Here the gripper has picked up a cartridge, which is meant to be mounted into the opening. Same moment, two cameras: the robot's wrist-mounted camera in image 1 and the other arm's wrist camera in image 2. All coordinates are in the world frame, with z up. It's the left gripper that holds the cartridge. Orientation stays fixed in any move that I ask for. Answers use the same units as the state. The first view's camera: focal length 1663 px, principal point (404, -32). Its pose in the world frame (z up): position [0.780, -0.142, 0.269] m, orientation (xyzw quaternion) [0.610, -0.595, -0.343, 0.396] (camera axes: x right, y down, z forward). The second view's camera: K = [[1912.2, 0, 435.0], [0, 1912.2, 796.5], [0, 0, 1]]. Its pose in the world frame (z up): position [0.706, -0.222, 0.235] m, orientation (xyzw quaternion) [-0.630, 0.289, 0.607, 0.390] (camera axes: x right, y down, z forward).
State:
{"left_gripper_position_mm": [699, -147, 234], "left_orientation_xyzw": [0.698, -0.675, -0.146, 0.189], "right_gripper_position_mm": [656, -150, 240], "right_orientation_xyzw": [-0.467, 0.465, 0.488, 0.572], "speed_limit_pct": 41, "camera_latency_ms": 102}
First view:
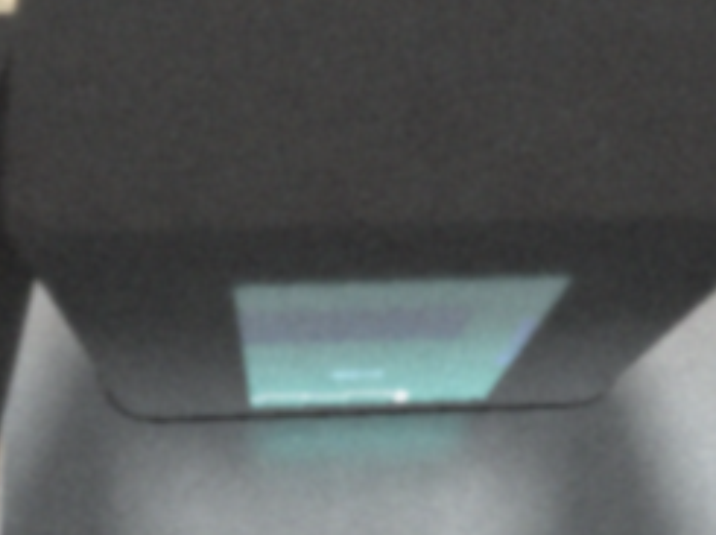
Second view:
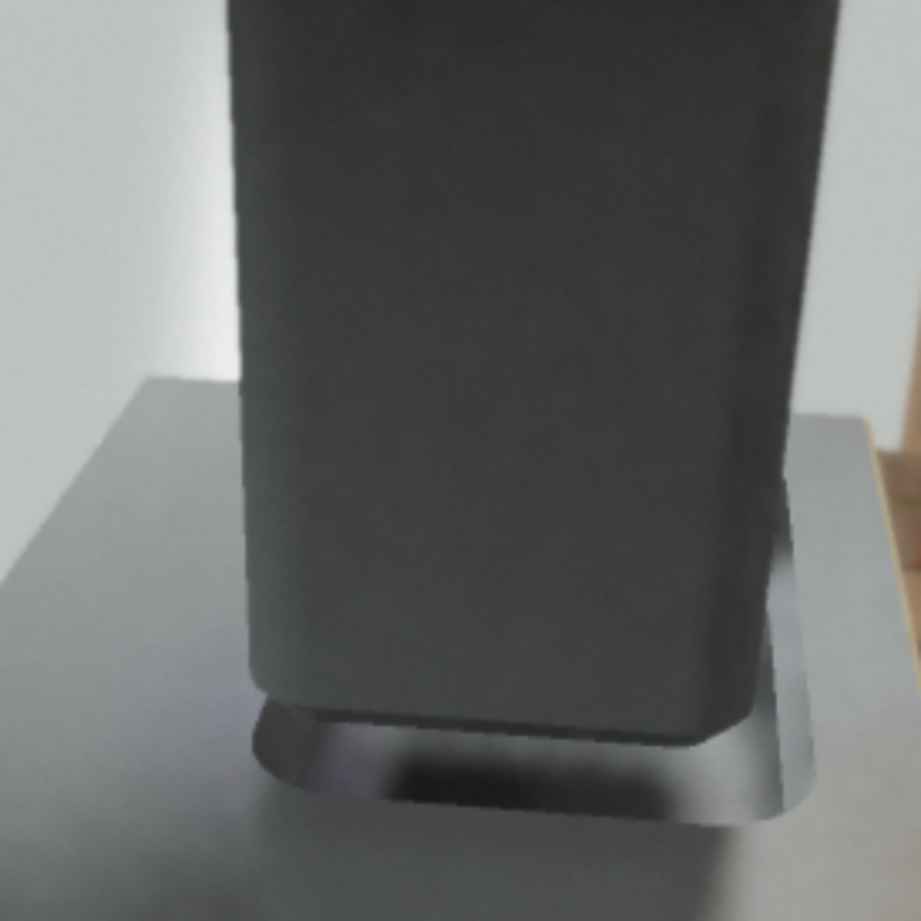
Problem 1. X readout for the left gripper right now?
699

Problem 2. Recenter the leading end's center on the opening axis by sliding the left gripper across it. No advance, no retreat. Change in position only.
[0, 0, -1]
